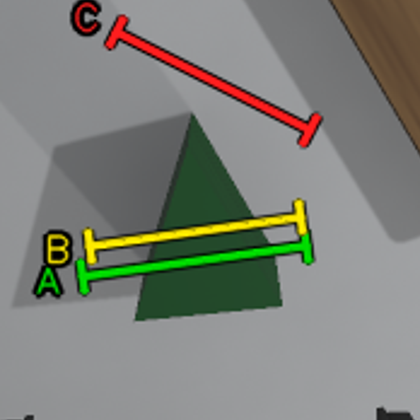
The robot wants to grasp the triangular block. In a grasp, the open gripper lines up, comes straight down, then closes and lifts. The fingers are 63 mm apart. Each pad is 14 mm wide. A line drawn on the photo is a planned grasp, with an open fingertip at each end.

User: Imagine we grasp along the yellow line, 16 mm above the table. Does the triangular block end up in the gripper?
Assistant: Yes
